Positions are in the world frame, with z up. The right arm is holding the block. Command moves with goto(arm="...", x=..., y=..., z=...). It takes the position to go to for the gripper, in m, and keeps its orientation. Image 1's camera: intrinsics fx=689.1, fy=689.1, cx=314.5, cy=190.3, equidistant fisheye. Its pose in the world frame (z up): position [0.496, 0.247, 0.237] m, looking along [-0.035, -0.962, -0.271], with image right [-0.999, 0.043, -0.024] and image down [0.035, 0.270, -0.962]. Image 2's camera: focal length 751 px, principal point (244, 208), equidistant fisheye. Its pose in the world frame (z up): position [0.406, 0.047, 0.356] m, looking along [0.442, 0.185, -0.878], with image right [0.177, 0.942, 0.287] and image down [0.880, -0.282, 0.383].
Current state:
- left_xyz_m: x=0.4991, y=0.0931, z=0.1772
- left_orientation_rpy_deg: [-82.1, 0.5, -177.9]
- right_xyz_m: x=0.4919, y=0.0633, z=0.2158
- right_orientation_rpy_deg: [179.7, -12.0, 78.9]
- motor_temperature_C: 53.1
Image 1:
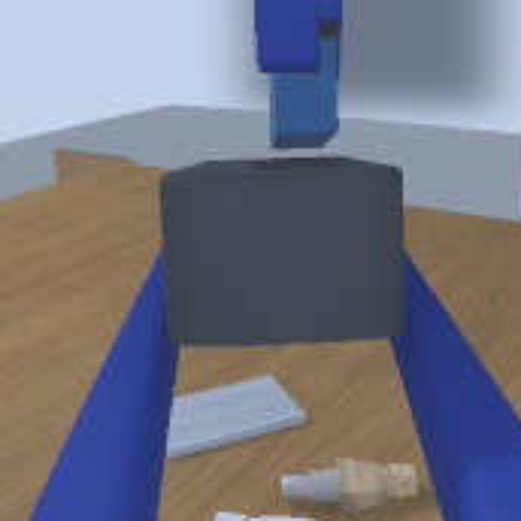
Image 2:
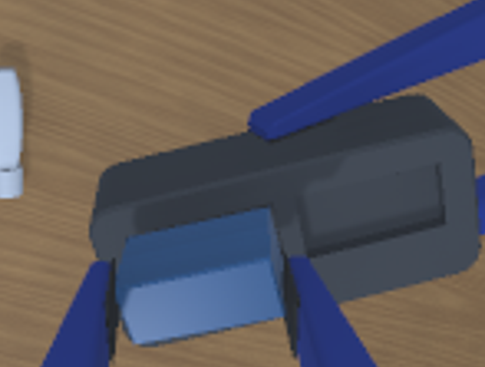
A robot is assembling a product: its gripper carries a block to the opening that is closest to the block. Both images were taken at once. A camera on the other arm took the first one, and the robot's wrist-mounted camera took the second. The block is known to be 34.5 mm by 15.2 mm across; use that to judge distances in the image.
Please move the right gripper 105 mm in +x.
goto(arm="right", x=0.5969, y=0.0633, z=0.2158)
